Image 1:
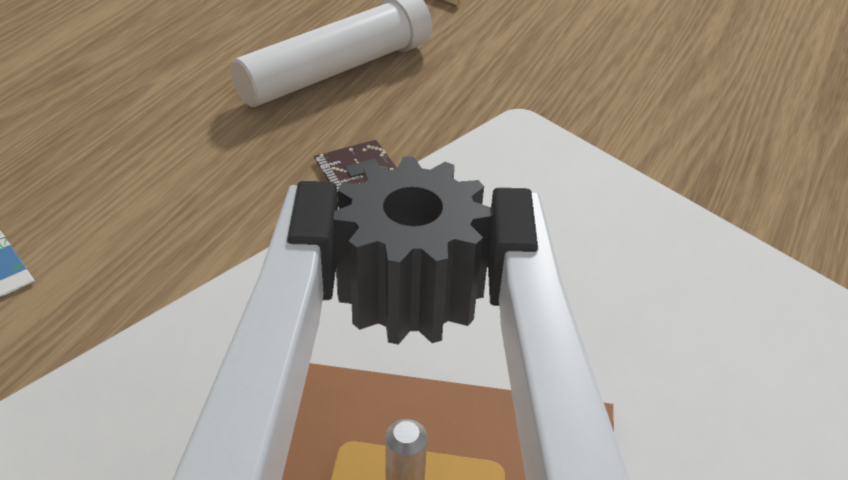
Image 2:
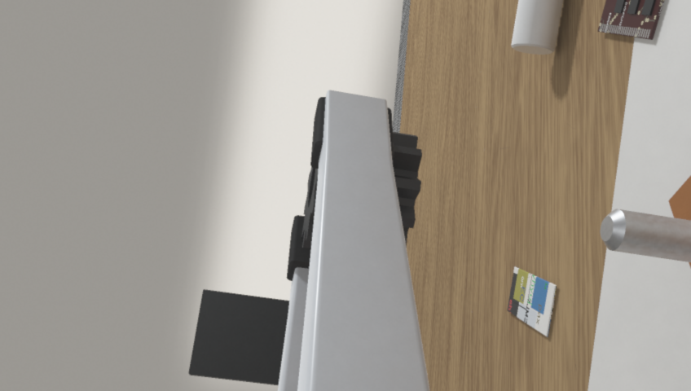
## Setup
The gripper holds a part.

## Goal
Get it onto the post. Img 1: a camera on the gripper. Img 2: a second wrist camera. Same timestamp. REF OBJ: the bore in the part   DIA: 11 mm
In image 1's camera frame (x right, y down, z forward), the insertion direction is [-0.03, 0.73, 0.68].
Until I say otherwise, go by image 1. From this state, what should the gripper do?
It's lined up and straight, so slide it straight on.
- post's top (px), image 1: (406, 432)
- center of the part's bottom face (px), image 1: (410, 288)
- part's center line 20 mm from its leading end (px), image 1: (412, 214)
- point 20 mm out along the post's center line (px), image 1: (407, 381)
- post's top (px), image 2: (606, 228)
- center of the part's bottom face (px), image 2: (405, 197)
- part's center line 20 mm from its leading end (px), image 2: (320, 185)
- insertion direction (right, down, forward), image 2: [0.98, 0.15, 0.12]
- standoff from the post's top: 50.3 mm
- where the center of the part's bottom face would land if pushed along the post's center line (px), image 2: (606, 228)
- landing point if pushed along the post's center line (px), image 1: (406, 432)
